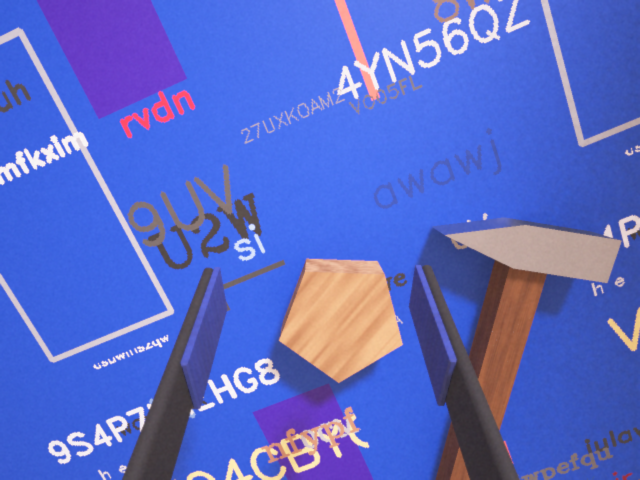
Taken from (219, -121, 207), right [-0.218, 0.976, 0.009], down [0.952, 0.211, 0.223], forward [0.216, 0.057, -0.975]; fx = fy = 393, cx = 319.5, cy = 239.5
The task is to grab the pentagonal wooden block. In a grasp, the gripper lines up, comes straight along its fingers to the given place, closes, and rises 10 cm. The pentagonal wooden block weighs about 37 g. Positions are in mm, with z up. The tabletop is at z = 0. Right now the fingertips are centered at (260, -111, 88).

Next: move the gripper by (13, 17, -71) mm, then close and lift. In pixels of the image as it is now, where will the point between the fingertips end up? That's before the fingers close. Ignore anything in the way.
(344, 270)

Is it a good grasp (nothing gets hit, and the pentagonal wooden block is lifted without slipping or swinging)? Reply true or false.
true

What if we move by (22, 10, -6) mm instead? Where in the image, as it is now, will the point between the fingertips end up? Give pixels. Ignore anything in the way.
(332, 345)

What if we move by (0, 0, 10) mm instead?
(318, 298)

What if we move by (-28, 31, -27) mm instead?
(413, 210)

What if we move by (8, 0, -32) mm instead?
(313, 278)

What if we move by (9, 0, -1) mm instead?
(311, 312)

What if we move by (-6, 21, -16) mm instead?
(378, 268)

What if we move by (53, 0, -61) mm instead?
(294, 342)
